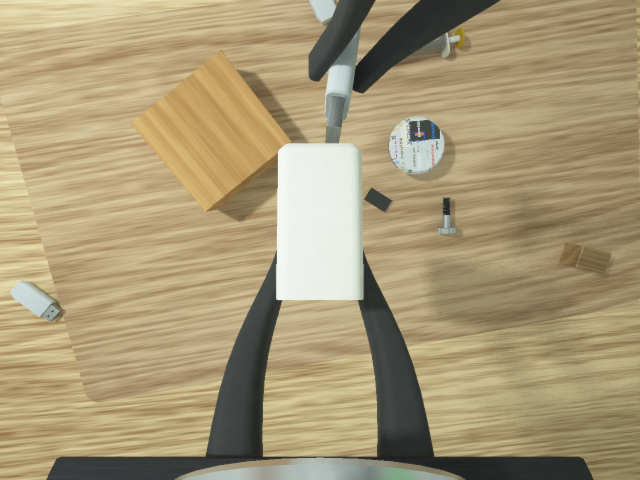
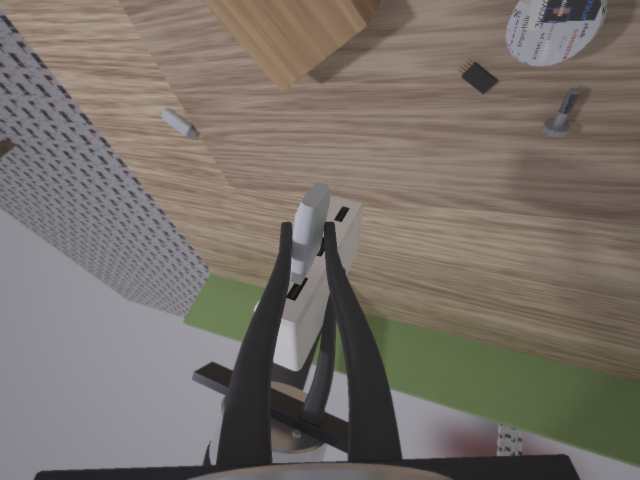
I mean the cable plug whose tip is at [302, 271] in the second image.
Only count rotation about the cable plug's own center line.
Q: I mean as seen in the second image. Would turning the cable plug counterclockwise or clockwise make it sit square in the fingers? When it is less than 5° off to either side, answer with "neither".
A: counterclockwise
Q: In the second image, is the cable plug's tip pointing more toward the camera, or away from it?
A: away
